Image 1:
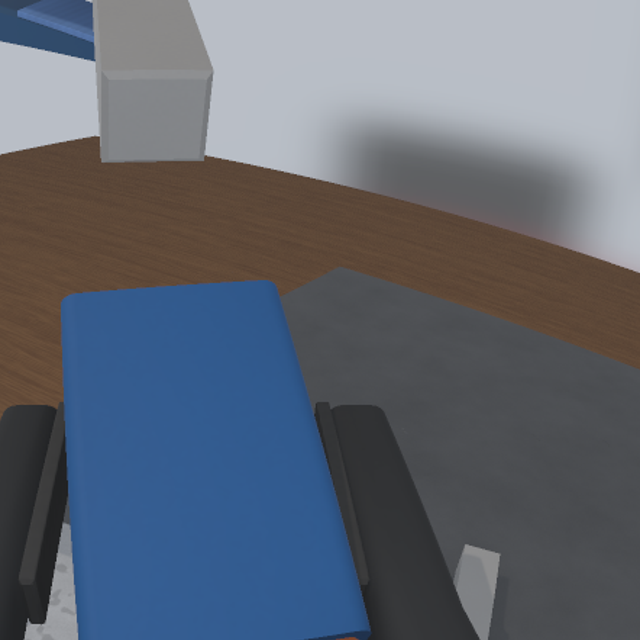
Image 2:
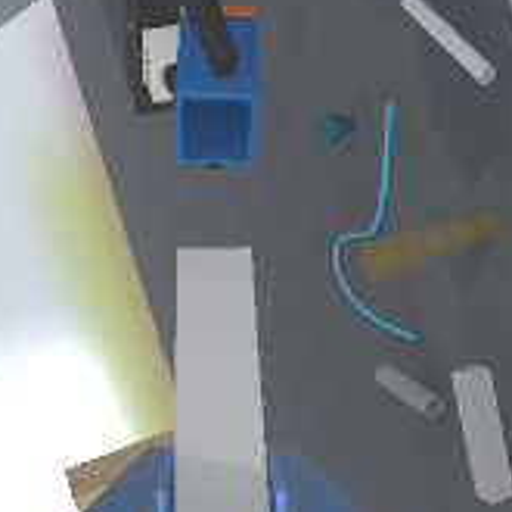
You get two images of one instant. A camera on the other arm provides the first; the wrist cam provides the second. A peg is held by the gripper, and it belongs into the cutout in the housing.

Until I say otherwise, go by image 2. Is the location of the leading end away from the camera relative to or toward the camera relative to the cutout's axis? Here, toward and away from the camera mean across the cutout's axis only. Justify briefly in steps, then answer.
Image 2: leading end at (214, 271), cutout at (216, 130)
Image 1: leading end at (155, 120), cutout at (168, 354)
Let g be the gap along the axis, d the offset away from image 2's camera, and s the offset to the right in image 2
s ≈ -0.4 mm
In image 2 it looks 34.1 mm out along the axis: 0.59 g + 0.81 d = 34.1
In image 1 it looks 40.5 mm out along the axis: 0.77 g - 0.09 d - 0.63 s = 40.5
Solving: g = 52.7 mm, d = 3.7 mm
Answer: away

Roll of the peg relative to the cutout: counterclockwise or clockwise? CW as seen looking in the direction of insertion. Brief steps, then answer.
Across its leading end, its midline runs from (182, 271) to (245, 270)
Matched to the cutout, that would run from (182, 270) to (245, 271)
So it's rolled about 2° counterclockwise
Answer: counterclockwise

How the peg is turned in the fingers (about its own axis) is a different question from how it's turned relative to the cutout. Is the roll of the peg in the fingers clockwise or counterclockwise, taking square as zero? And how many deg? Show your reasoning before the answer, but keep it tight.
Across its leading end, its midline runs from (182, 271) to (245, 270)
Square in the fingers, that would run from (182, 271) to (245, 270)
So it's rolled about 0°
Answer: 0°

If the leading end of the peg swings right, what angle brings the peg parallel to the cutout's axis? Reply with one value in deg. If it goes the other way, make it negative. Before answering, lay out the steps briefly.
Leading end at (214, 271)
50 mm back along its center line: (219, 434)
If it were straight, that would be at (212, 433)
The difference has a component of 6.3 px right
At about 4.42 px/mm, that's 6.3 / 4.42 = 1.4 mm
Its rear end leans asin(1.4 / 50) = 2° that way, so its leading end points left
Answer: 2

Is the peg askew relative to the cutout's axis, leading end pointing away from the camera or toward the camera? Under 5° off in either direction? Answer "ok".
ok

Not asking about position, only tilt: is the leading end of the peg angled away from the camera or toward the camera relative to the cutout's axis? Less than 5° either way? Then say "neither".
neither

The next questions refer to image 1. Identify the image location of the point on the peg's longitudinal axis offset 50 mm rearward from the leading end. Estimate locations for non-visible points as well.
(136, 15)

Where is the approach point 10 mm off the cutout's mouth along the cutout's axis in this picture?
(159, 296)

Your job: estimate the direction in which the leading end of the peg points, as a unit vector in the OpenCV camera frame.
[0.13, 0.80, -0.59]

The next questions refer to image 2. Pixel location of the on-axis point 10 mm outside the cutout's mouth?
(216, 152)

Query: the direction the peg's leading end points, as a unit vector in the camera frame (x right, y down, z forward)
[-0.03, -0.84, 0.54]

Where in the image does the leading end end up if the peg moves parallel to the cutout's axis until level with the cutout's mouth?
(214, 141)

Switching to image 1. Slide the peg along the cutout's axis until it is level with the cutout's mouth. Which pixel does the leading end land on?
(200, 350)
